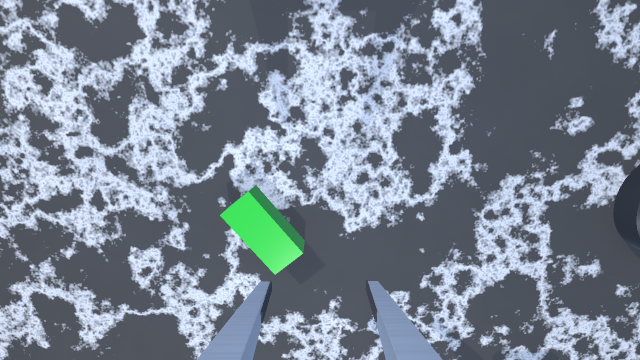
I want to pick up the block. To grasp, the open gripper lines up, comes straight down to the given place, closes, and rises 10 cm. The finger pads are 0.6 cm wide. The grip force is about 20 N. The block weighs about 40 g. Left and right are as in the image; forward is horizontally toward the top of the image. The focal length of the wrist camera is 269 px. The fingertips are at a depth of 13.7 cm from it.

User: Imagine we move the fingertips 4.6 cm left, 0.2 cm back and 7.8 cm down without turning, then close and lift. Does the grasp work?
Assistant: Yes.
